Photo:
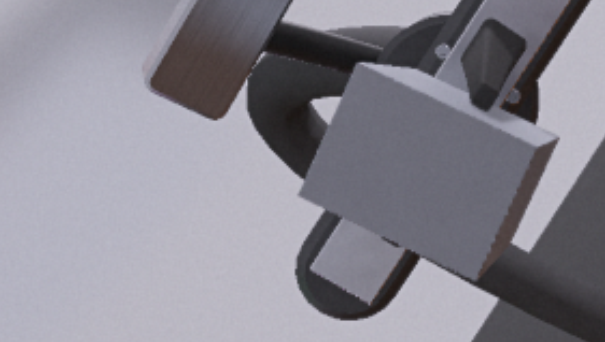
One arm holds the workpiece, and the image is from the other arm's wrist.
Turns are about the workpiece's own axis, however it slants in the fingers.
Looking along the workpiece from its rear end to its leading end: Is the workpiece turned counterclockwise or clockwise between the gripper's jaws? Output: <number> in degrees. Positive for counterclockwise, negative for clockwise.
-9
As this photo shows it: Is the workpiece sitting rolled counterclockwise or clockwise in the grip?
Counterclockwise
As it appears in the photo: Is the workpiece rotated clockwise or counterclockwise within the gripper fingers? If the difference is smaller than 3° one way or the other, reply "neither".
Counterclockwise
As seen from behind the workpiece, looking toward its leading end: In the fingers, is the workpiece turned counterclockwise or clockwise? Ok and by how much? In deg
Clockwise, 9°
